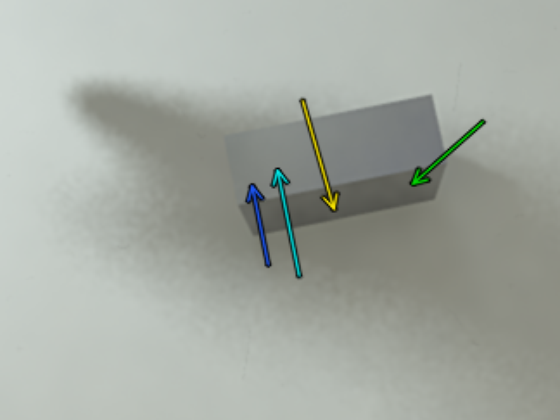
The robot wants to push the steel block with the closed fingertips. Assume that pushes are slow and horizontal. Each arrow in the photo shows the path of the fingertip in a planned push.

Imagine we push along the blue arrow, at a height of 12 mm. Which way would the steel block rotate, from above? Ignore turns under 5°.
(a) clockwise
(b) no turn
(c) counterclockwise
a

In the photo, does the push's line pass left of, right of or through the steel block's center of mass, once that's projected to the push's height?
Left of it

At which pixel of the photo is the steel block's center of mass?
[336, 170]

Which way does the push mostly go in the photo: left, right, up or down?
up

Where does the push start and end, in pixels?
From [268, 265] to [252, 186]
